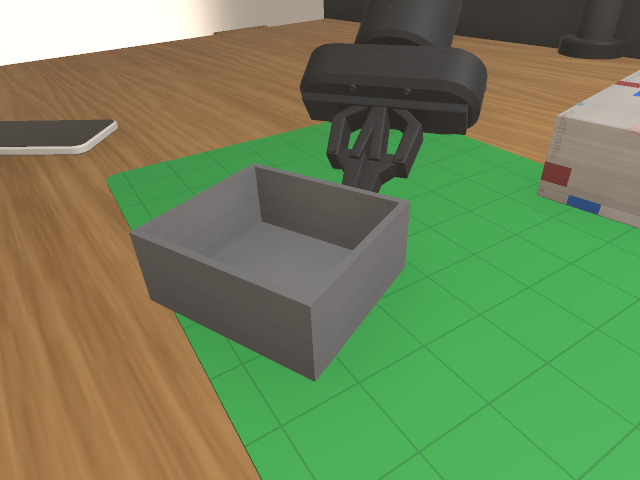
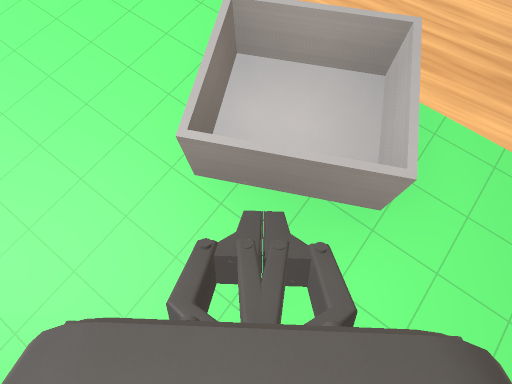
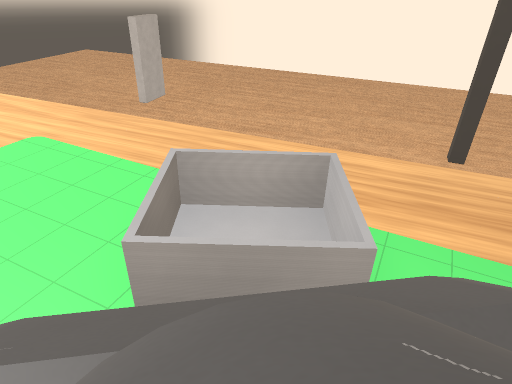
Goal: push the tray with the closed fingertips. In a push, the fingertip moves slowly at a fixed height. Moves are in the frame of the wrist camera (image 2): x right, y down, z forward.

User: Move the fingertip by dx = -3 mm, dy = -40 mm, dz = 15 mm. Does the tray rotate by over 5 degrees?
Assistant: Yes

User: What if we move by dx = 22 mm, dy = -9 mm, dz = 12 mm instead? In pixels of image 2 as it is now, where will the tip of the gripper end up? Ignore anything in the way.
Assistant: (308, 203)

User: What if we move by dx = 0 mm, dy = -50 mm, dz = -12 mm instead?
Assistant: (264, 105)
